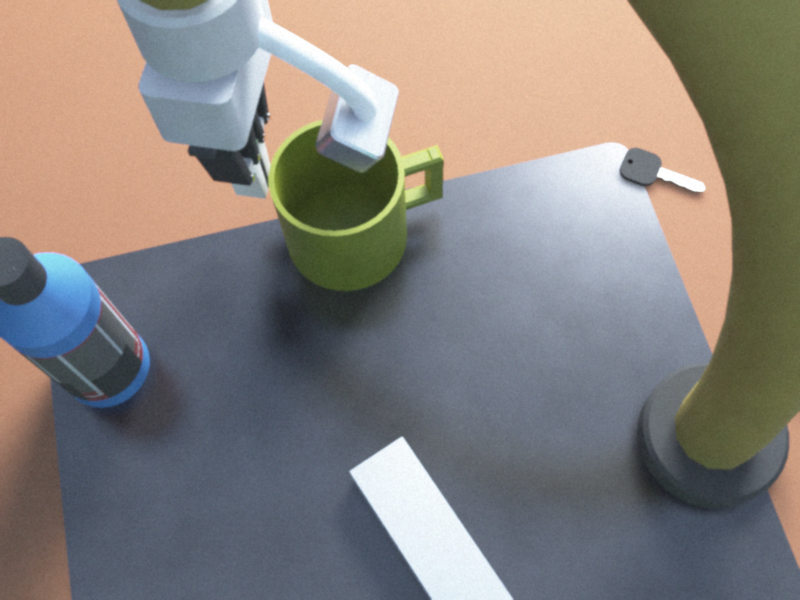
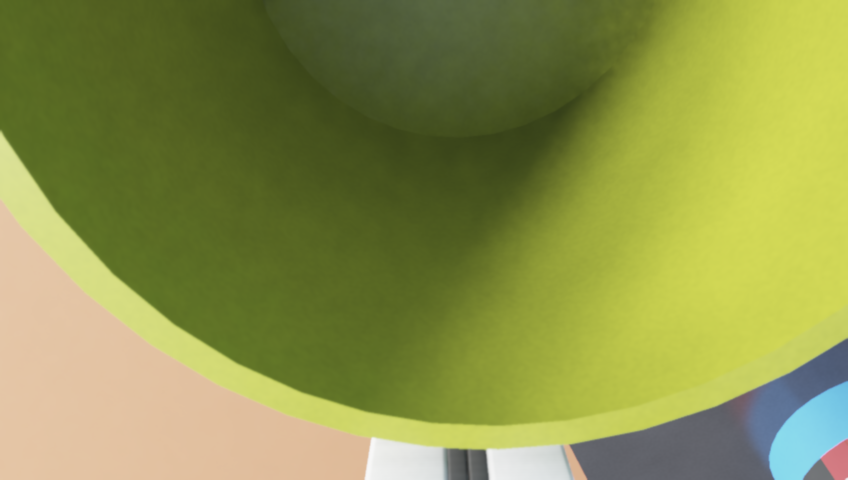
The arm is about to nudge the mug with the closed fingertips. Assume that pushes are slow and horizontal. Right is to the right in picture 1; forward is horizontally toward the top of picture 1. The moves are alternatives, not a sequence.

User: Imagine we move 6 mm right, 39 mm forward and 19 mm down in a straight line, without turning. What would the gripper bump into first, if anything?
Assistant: Nothing

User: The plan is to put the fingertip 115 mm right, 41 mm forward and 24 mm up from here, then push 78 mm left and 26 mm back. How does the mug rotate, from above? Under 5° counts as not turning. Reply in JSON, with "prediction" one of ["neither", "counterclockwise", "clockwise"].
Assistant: {"prediction": "counterclockwise"}

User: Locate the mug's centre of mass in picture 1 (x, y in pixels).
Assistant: (351, 209)

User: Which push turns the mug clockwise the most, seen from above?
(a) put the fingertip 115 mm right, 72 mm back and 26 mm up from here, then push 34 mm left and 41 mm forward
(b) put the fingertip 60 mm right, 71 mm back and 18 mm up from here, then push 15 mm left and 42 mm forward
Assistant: (b)

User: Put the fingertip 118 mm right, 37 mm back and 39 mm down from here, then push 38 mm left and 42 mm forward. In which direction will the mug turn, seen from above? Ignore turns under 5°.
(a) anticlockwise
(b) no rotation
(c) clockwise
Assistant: a

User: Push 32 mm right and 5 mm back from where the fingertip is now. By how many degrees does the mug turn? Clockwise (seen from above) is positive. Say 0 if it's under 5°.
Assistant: 0
